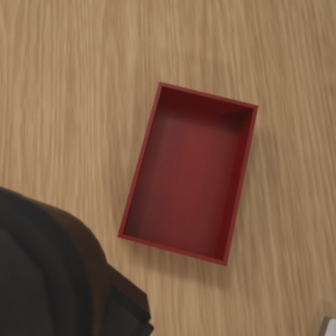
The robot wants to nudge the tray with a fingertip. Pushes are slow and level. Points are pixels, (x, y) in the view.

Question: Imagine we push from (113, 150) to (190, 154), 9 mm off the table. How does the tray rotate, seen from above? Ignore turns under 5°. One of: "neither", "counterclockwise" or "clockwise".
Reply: clockwise
